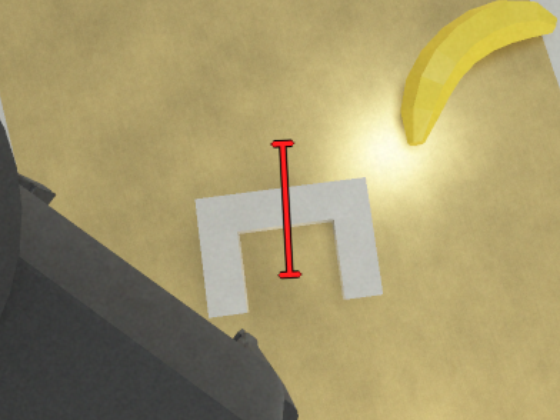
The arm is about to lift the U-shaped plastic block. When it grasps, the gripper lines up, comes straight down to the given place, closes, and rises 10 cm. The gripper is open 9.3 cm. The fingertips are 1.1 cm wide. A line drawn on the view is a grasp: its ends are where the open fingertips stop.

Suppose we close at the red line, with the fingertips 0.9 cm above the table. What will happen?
It's held firmly, and lifts cleanly.
